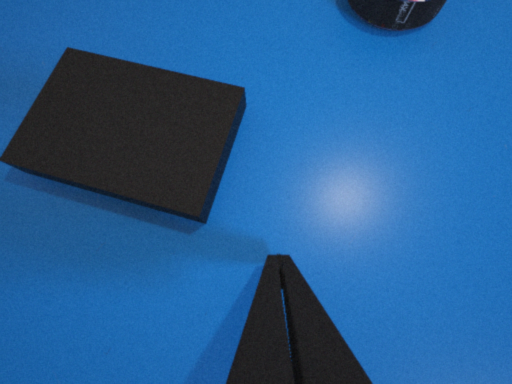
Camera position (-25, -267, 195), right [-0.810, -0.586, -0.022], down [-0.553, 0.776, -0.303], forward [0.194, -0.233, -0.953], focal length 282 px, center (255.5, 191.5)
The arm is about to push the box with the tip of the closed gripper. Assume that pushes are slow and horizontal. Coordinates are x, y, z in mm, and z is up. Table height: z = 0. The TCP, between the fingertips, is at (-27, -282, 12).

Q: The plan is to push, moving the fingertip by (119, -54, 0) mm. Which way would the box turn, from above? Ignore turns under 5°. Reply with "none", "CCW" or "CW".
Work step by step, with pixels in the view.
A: The push goes from (278, 263) to (188, 108).
In the view, it goes mostly up.
The center of mass is at (133, 131).
The push's line passes right of the center of mass.
Pushing up, right of the center of mass, turns it counterclockwise.
Answer: CCW
